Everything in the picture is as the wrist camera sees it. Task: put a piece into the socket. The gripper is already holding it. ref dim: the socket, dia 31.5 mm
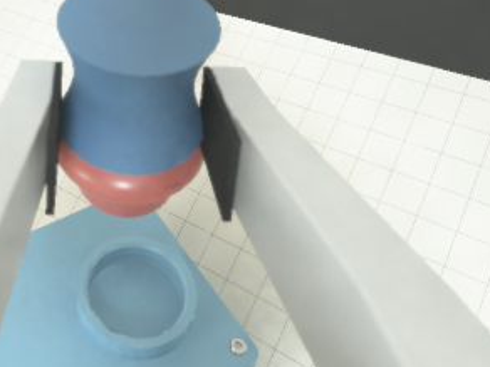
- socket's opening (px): (136, 287)
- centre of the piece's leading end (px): (125, 178)
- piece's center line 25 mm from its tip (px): (130, 115)
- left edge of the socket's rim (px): (88, 280)
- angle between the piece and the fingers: 74°
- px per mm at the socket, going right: 3.1
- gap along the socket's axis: 49.9 mm
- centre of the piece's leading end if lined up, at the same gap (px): (147, 187)
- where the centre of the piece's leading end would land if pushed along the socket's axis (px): (116, 279)
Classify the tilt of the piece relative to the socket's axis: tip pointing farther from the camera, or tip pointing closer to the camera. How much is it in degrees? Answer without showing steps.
0°
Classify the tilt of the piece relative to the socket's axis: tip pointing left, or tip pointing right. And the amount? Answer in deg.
0°
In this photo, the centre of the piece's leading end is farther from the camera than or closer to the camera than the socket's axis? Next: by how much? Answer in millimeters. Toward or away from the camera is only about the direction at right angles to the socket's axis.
2.1 mm farther
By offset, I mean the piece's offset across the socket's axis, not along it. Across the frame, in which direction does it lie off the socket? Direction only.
left
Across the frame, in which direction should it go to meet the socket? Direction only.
right
